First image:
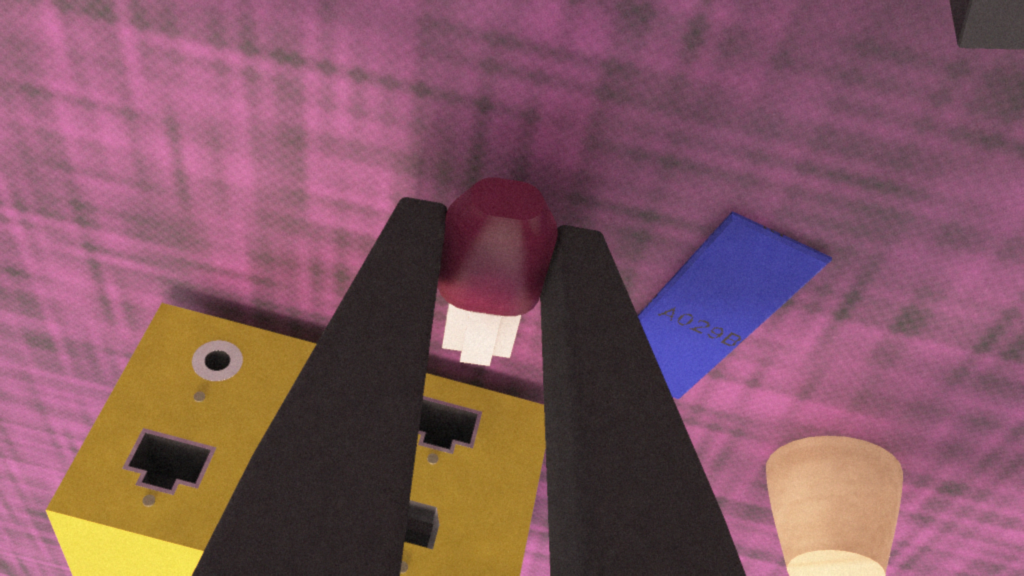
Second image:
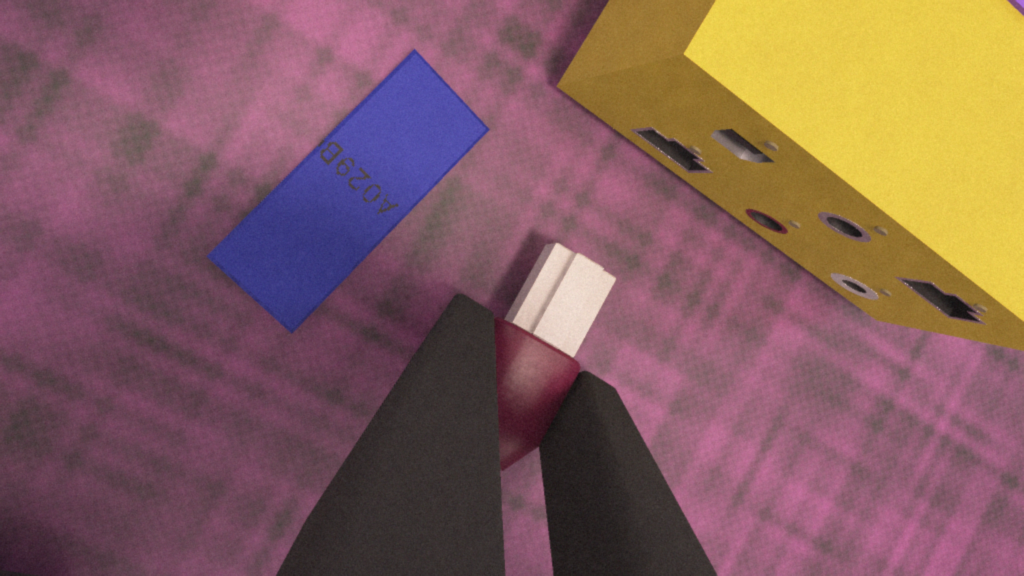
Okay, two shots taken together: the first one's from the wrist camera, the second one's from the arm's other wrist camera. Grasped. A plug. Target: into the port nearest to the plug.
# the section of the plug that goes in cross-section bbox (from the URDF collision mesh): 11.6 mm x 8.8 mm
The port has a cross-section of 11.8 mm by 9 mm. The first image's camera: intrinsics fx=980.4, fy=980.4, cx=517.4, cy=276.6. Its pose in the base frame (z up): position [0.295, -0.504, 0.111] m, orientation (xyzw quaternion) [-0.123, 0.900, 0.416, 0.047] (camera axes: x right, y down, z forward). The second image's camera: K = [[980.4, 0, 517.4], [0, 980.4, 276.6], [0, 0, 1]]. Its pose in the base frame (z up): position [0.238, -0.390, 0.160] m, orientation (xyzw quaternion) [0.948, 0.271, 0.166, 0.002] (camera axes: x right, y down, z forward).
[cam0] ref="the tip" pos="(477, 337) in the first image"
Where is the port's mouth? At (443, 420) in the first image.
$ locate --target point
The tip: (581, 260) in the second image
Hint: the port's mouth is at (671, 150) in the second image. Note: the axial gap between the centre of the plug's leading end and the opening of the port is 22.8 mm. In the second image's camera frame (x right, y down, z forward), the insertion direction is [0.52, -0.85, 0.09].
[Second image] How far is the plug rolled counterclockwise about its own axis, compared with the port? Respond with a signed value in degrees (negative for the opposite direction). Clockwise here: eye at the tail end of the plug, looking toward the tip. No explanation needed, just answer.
7
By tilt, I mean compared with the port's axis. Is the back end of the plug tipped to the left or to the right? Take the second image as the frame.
right
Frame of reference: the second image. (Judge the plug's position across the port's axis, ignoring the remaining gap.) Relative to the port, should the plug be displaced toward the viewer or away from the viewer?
Toward the viewer
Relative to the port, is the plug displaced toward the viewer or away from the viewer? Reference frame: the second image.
Away from the viewer
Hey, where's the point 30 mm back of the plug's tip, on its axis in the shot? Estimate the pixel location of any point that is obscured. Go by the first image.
(501, 225)
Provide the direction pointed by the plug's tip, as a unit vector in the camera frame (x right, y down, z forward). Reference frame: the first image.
[-0.15, 0.60, 0.78]
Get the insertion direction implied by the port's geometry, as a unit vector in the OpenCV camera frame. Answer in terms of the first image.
[-0.18, 0.62, 0.76]
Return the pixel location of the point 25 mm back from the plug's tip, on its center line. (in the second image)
(507, 394)
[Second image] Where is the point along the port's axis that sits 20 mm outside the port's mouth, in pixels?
(609, 254)
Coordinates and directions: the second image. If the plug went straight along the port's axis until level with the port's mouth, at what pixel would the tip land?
(650, 144)
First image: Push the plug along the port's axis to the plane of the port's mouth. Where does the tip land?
(459, 407)
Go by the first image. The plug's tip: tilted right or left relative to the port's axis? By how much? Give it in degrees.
right, 1 degree
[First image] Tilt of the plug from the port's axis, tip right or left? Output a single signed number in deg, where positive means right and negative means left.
1
